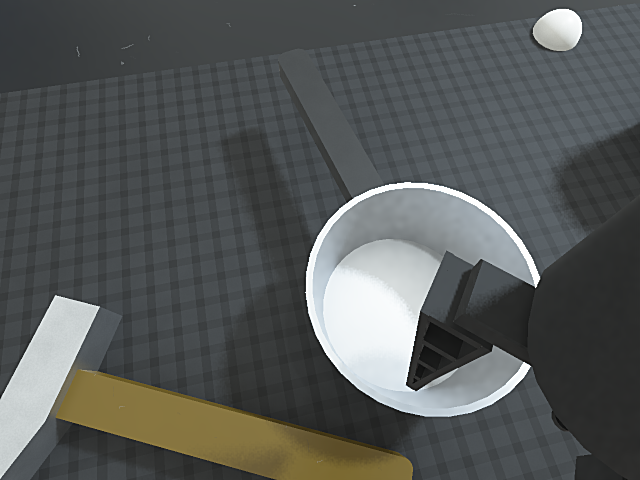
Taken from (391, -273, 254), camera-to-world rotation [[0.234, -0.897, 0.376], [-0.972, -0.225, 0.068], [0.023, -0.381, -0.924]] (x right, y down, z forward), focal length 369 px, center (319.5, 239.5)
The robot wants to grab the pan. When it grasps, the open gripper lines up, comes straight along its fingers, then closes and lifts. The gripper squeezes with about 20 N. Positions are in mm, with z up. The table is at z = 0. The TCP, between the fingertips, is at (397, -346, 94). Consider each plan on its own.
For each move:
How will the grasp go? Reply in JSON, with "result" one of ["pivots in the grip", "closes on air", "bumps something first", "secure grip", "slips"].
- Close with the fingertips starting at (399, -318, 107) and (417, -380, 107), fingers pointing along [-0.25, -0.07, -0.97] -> {"result": "closes on air"}
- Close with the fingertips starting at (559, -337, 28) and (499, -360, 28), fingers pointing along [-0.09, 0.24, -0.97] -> {"result": "bumps something first"}
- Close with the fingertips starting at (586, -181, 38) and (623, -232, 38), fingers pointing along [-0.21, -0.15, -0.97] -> {"result": "pivots in the grip"}
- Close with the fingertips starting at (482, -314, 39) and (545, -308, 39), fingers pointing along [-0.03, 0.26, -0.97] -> {"result": "secure grip"}
